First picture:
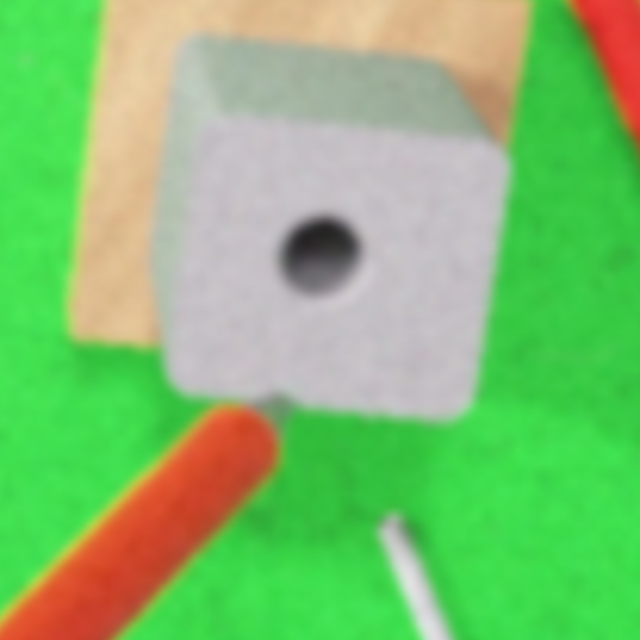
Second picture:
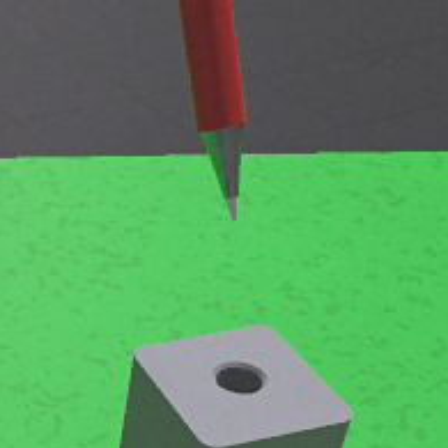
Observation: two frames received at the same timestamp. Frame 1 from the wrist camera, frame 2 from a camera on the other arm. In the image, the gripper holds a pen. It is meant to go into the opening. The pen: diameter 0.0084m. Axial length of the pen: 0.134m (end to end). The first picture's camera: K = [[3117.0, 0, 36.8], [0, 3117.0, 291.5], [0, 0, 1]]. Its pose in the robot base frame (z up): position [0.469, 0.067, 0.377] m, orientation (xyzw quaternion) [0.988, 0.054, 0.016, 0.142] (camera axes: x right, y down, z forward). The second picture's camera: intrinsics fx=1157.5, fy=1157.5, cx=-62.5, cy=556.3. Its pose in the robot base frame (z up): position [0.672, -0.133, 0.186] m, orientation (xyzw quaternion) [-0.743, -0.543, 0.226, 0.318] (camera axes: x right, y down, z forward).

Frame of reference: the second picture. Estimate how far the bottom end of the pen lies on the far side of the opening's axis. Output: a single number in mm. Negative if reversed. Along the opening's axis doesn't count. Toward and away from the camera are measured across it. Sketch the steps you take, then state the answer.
The second picture: leading end at [234, 220], opening at [239, 377]
The first picture: leading end at [296, 387], opening at [324, 260]
Let g be the gap along the axis, d the offset away from the second picture's camera, and s the offset to the right in the second picture
s ≈ -7.0 mm
In the second picture it looks 26.6 mm out along the axis: 0.83 g + 0.56 d + 0.01 s = 26.6
In the first picture it looks 10.6 mm out along the axis: 0.29 g - 0.85 d - 0.44 s = 10.6
Solving: g = 31.0 mm, d = 1.7 mm
So: +1.7
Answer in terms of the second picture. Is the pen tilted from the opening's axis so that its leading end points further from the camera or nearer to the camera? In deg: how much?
17 deg nearer
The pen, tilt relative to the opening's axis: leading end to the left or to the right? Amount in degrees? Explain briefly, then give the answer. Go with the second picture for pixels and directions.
Leading end at [234, 220]
30 mm back along its center line: [209, 39]
If it were straight, that would be at [270, 46]
The difference has a component of 62.9 px to the left
At about 6.24 px/mm, that's 62.9 / 6.24 = 10.1 mm
Its back end leans asin(10.1 / 30) = 20° that way, so its leading end points to the right
So: 20 deg right
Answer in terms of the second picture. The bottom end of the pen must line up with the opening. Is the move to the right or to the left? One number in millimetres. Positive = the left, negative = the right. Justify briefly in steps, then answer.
Leading end at [234, 220], opening at [239, 377]
Gap along the axis ≈ 30.9 mm
Pushed straight in, it lands at [204, 366]
Its miss has a component of 36.7 px to the left
Scale that way ≈ 5.27 px/mm
Offset = 36.7 / 5.27 = 7.0 mm
So: -7.0
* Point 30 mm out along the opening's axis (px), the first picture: [356, 344]
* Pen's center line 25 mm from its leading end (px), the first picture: [202, 483]
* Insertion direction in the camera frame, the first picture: [-0.02, -0.28, 0.96]
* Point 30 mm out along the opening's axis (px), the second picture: [272, 235]
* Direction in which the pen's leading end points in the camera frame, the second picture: [0.23, 0.90, 0.37]
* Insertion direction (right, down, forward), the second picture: [-0.01, 0.72, 0.69]
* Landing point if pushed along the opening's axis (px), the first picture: [268, 297]
